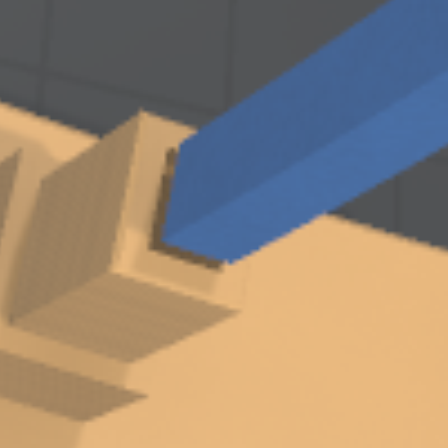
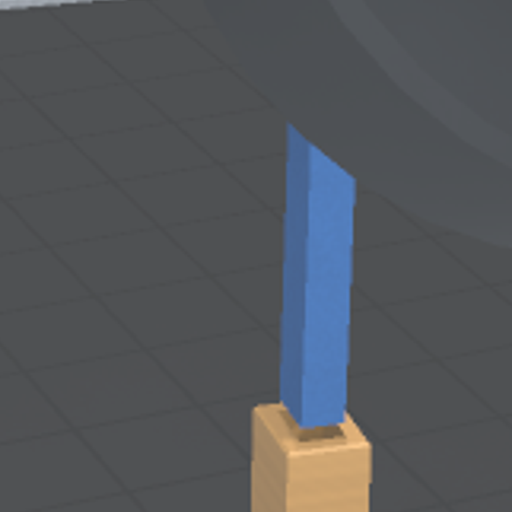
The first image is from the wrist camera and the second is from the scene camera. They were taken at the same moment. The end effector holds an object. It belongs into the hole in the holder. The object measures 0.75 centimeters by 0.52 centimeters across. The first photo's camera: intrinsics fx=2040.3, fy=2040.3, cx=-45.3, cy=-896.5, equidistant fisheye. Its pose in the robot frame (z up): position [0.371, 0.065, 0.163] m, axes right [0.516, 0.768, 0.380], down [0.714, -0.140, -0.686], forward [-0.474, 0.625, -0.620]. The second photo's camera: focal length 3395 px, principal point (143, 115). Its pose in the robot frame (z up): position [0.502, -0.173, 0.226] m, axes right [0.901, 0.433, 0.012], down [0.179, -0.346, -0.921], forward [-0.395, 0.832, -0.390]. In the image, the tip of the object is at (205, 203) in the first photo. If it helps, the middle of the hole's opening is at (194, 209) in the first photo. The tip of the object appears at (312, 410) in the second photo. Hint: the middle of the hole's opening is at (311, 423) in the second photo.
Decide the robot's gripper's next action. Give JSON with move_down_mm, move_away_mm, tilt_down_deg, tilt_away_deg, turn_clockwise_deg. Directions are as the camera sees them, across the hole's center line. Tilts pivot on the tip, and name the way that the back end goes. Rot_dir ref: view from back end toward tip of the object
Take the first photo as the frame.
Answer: {"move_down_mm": 0.0, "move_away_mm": 0.1, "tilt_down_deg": 0, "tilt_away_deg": 0, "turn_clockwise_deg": 0}

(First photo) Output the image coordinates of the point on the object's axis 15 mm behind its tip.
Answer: (324, 131)

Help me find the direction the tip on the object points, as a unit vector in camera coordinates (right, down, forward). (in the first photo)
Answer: [-0.38, 0.69, 0.62]

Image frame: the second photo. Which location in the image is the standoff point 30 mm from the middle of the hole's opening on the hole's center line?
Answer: (320, 180)

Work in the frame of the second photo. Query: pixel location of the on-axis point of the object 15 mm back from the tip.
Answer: (316, 290)

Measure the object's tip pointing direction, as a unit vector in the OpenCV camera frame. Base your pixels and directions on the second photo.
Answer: [-0.01, 0.92, 0.39]

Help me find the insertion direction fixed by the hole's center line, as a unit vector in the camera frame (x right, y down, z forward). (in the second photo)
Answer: [-0.01, 0.92, 0.39]

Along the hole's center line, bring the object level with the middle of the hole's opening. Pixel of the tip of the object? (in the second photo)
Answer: (311, 424)

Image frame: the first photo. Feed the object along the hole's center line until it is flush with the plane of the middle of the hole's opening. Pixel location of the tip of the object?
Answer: (193, 210)
